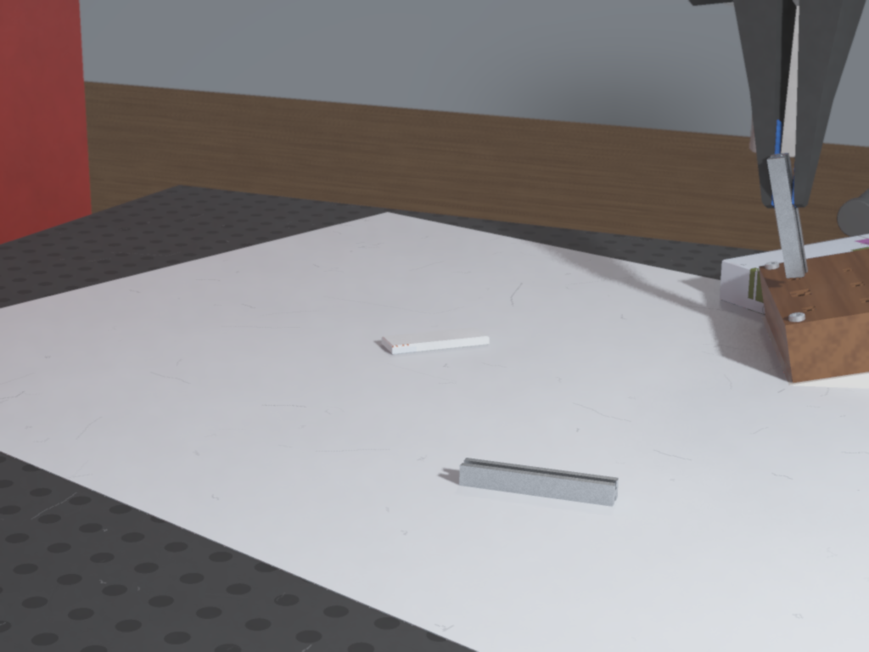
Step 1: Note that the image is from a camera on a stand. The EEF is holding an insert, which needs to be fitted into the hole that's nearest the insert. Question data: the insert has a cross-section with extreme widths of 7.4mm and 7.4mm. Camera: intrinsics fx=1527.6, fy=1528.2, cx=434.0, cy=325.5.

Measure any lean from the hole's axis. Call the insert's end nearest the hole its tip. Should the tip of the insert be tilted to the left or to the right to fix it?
The tip should be tilted to the left.
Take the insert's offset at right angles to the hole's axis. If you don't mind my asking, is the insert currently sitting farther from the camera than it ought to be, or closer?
farther
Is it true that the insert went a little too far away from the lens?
Yes
